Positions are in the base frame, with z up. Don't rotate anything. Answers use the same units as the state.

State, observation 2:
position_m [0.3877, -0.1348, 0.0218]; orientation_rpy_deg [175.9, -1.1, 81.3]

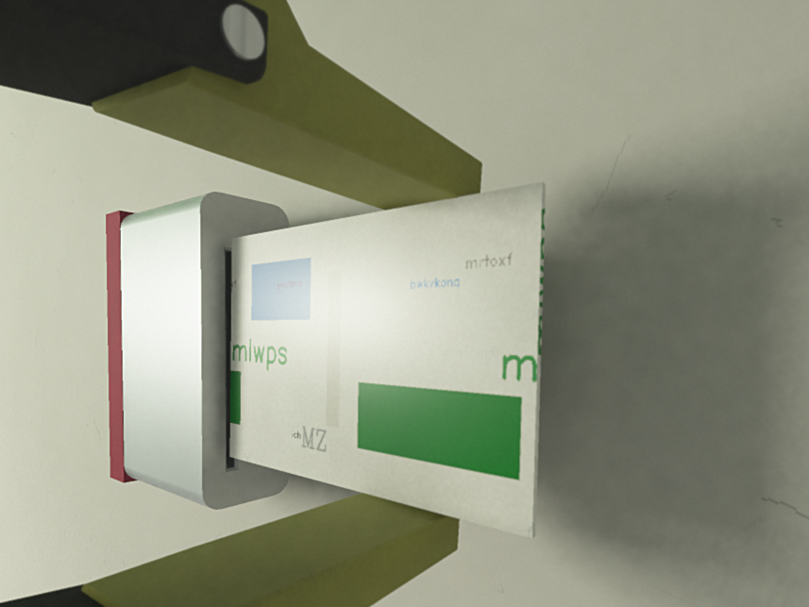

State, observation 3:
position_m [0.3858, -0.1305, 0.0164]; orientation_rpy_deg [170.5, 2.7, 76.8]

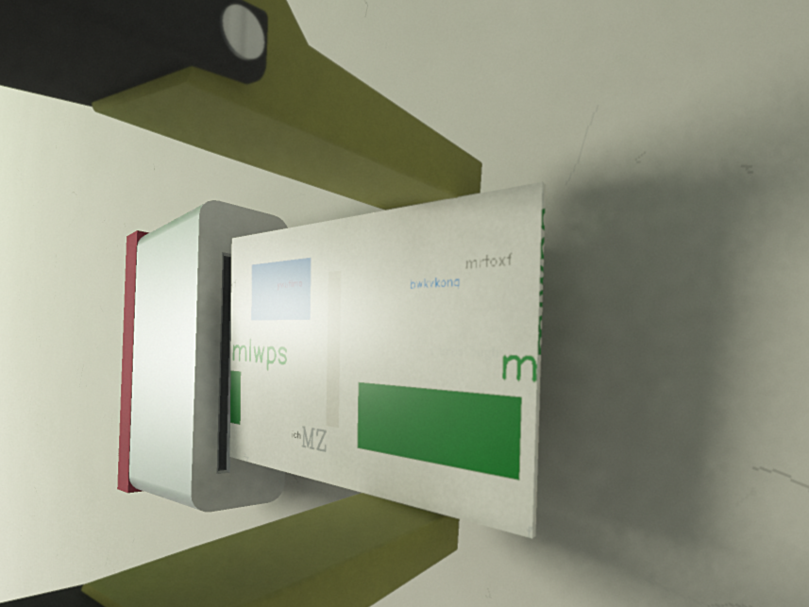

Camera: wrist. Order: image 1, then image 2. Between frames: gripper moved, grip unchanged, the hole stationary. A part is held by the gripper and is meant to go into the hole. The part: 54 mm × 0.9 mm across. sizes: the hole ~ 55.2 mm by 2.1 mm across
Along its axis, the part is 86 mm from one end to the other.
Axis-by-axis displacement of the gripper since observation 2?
[-0.0019, 0.0043, -0.0054]

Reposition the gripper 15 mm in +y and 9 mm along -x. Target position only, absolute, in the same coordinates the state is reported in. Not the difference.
[0.3768, -0.1155, 0.0164]
